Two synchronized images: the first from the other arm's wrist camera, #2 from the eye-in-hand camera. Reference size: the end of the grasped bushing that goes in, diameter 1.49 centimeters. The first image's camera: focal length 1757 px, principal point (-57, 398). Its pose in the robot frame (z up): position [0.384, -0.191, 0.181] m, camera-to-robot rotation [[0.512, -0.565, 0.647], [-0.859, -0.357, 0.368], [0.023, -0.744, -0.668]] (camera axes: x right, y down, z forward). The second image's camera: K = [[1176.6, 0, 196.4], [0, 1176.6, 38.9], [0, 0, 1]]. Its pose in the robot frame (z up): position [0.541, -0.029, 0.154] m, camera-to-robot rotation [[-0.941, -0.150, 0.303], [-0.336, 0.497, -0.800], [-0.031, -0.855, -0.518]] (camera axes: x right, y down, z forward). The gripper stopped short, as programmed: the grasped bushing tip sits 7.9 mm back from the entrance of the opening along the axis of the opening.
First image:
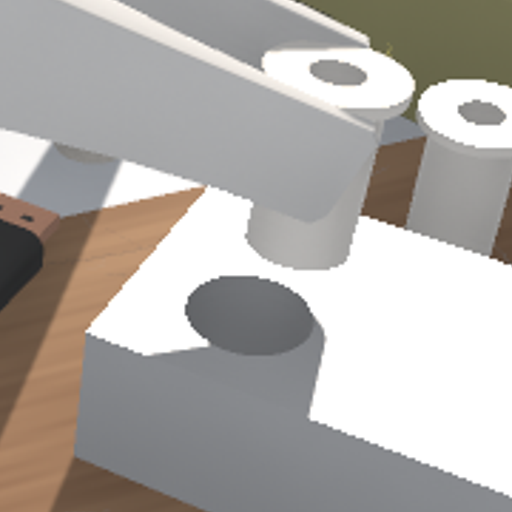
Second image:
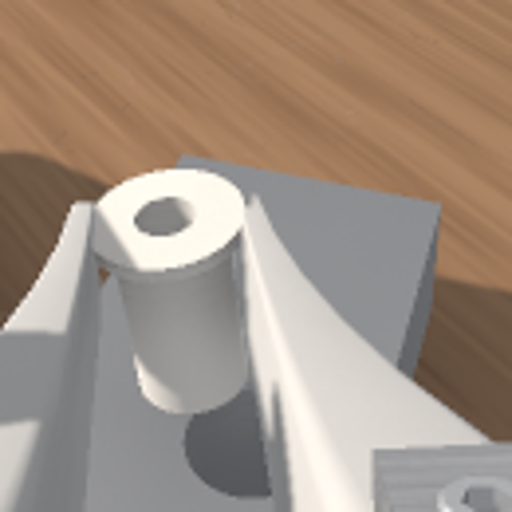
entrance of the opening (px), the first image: (249, 314)
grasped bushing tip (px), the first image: (297, 243)
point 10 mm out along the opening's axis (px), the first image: (259, 258)
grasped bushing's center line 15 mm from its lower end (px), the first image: (319, 149)
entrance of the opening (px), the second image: (251, 441)
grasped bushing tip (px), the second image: (193, 371)
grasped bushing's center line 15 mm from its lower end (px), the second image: (178, 287)
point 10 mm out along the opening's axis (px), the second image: (250, 389)
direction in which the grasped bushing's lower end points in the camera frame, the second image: [0.13, 0.87, 0.48]
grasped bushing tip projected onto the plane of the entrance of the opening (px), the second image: (195, 412)
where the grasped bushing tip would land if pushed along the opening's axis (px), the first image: (288, 287)

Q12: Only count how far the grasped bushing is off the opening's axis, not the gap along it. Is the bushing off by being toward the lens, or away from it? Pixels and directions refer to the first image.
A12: Away from the lens, 8 mm.

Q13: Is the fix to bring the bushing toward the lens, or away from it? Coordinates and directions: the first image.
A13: Toward the lens, 8 mm.

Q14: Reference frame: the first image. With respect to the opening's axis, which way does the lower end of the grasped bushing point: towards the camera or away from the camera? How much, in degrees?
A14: 6 degrees towards

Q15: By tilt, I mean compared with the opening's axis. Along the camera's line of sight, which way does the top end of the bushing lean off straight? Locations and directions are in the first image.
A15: Away from the camera

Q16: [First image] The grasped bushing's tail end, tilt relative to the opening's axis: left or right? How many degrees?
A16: 2 degrees right

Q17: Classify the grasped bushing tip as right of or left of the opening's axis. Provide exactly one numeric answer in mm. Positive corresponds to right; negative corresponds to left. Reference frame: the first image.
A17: 5

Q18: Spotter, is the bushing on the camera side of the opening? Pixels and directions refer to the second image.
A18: No

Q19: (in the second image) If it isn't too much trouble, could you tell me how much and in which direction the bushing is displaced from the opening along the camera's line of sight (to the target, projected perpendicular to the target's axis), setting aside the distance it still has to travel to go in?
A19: 5 mm away from the camera
